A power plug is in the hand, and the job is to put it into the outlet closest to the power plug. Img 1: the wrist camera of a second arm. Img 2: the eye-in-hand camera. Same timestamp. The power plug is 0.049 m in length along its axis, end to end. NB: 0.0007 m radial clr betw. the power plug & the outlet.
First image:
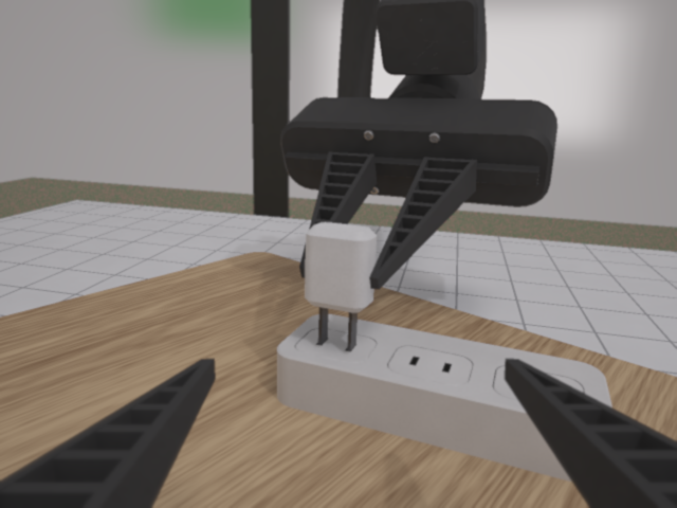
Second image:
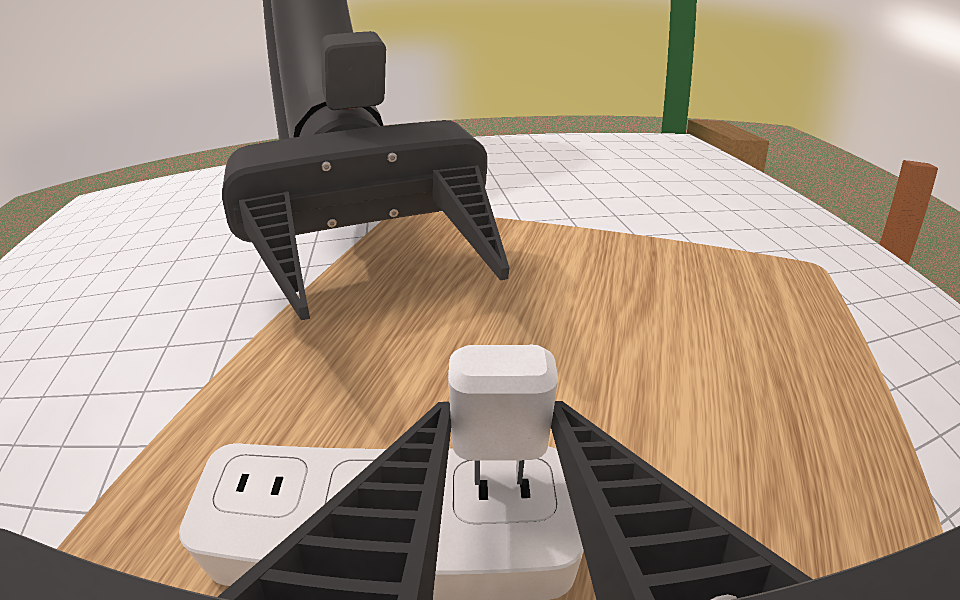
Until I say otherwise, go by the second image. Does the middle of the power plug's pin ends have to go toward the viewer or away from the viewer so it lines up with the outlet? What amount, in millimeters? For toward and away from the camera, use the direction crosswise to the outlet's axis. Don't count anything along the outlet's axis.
toward, 3.5 mm
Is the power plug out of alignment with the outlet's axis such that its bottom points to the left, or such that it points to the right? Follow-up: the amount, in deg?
left, 1 degree
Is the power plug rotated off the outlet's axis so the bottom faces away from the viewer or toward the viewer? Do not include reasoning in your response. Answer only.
away
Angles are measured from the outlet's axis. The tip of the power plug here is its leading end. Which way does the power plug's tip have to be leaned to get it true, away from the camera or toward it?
Toward
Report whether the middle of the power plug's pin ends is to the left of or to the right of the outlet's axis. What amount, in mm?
left, 1.9 mm
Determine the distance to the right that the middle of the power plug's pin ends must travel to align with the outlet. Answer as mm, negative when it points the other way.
1.9
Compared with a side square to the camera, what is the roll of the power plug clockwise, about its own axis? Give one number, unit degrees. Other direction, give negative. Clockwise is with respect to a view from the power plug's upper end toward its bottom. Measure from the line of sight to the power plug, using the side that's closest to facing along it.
-4
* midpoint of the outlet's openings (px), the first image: (336, 344)
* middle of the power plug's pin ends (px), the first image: (337, 345)
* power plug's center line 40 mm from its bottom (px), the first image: (340, 249)
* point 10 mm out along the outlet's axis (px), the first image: (337, 322)
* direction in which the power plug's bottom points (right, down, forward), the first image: [-0.04, 0.97, 0.24]
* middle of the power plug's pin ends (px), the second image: (498, 476)
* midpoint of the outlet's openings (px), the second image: (504, 489)
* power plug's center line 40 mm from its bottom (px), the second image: (502, 386)
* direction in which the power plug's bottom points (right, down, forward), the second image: [0.00, 0.82, 0.58]
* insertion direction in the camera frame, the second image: [0.02, 0.84, 0.54]
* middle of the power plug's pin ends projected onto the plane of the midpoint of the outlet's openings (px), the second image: (498, 480)
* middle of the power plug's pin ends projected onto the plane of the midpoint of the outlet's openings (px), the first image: (336, 348)
